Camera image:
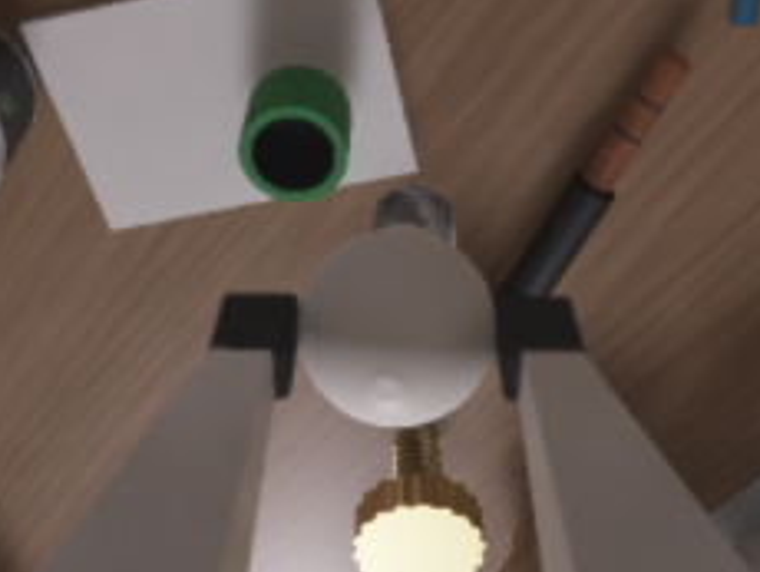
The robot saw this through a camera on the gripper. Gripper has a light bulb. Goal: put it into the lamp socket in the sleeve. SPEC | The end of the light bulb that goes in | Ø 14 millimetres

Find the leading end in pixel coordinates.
(414, 217)
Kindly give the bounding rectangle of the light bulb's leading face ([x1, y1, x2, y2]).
[374, 181, 454, 251]
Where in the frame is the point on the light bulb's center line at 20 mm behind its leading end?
(403, 284)
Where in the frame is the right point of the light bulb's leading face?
(454, 222)
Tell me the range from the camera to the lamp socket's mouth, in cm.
20.1 cm
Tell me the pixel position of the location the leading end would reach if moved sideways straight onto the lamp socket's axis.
(283, 215)
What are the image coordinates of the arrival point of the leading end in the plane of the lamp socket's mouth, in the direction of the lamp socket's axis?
(413, 157)
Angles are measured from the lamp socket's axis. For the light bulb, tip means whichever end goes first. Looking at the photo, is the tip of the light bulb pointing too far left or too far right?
It's pointing too far right.
